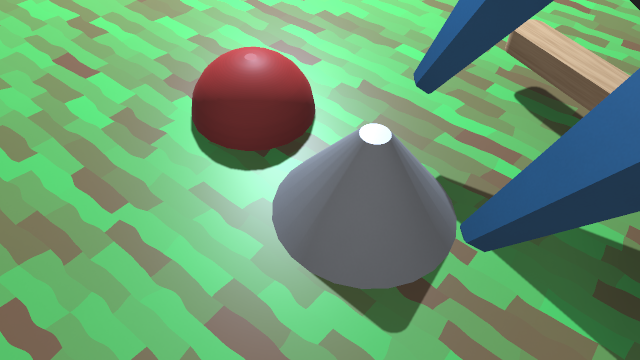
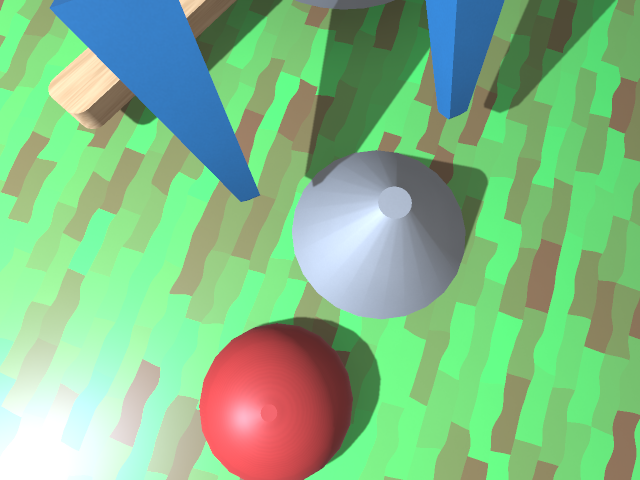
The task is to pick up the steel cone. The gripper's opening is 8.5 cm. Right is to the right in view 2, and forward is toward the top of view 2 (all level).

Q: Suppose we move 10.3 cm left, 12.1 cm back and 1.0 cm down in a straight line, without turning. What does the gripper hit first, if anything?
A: The steel cone
